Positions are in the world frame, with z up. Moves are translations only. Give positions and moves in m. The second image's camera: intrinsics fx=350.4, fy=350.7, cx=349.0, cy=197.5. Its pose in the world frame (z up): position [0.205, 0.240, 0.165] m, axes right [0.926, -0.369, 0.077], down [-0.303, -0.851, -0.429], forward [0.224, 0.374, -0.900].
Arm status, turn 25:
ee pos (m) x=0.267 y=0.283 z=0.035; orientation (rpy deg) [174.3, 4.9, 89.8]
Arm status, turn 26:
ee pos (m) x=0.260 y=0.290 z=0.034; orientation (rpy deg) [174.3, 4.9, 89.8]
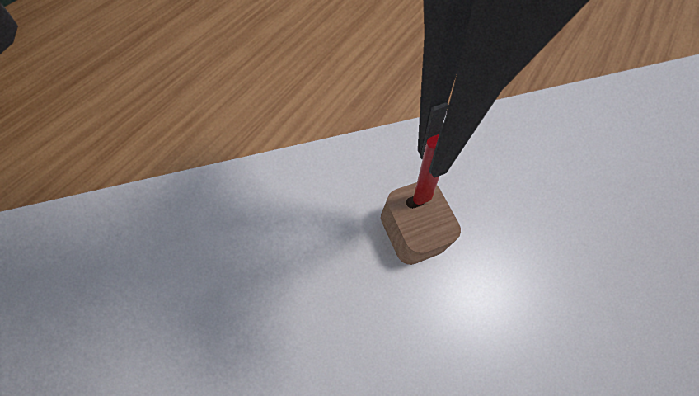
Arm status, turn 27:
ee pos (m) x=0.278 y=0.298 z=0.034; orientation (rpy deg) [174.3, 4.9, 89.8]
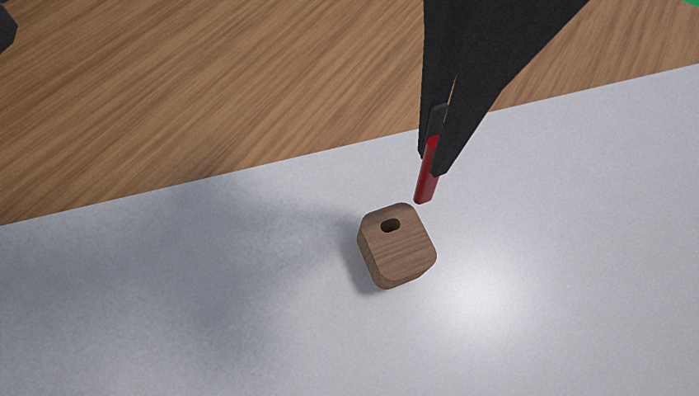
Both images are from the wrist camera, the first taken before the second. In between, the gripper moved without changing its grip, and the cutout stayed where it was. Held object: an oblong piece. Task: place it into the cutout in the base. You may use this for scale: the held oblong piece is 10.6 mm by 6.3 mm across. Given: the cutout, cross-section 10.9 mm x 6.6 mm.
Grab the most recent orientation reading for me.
[174.3, 4.9, 89.8]
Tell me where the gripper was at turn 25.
x=0.267 y=0.283 z=0.035
